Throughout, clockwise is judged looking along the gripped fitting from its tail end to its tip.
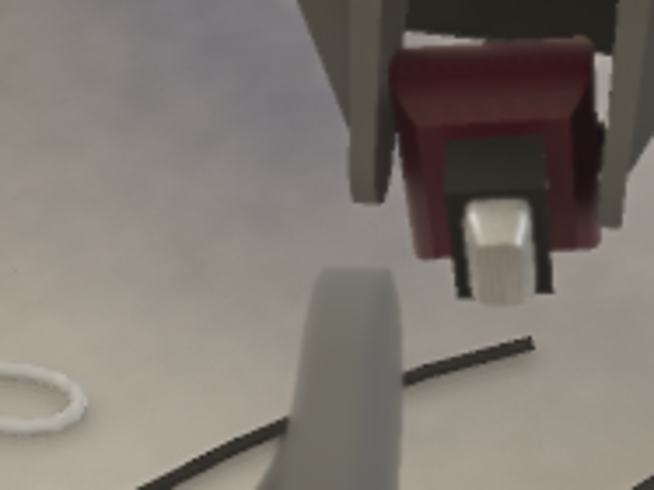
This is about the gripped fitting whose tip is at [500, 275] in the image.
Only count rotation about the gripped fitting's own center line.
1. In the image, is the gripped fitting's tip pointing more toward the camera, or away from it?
toward
